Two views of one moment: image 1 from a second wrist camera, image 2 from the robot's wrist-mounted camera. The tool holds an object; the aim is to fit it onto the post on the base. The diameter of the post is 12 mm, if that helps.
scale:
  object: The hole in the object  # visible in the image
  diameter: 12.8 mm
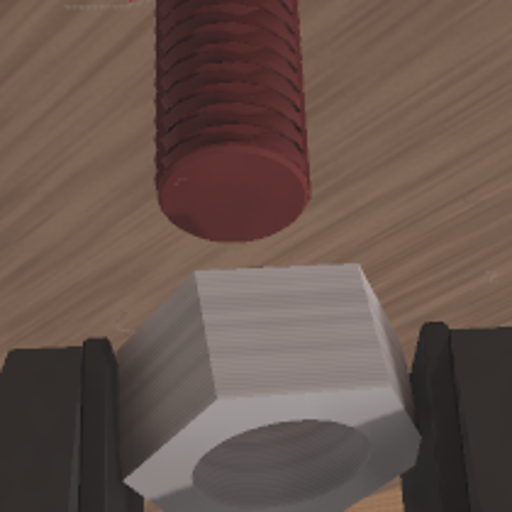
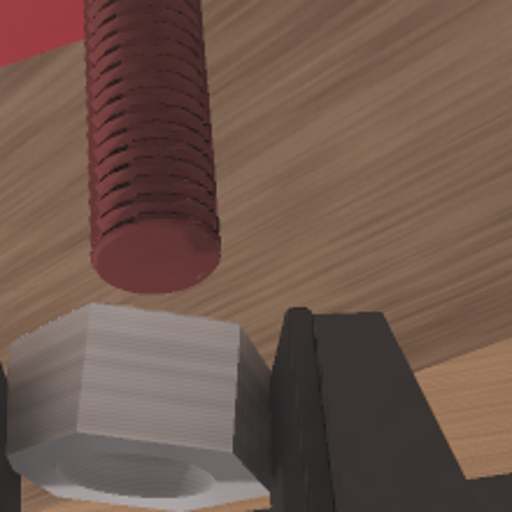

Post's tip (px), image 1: [233, 200]
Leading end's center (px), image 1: [257, 347]
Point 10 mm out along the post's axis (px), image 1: [237, 314]
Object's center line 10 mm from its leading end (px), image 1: [281, 464]
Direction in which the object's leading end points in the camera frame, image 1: [-0.17, -0.88, 0.45]
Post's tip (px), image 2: [156, 263]
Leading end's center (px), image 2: [146, 358]
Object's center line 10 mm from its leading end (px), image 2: [135, 474]
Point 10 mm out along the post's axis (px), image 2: [162, 363]
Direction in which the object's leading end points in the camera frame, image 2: [0.09, -0.95, 0.29]
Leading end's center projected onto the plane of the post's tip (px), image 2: [140, 244]
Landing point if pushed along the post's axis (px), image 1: [252, 224]
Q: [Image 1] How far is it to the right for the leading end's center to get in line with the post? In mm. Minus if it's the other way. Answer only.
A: -1.4
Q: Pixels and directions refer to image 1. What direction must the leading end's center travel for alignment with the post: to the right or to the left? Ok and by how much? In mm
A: 1.4 mm left
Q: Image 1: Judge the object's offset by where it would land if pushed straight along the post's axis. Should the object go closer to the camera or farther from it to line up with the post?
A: Closer
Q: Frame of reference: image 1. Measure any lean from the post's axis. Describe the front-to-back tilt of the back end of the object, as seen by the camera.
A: Leaning toward the camera
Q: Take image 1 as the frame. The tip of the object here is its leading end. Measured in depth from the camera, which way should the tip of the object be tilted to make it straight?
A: Toward the camera
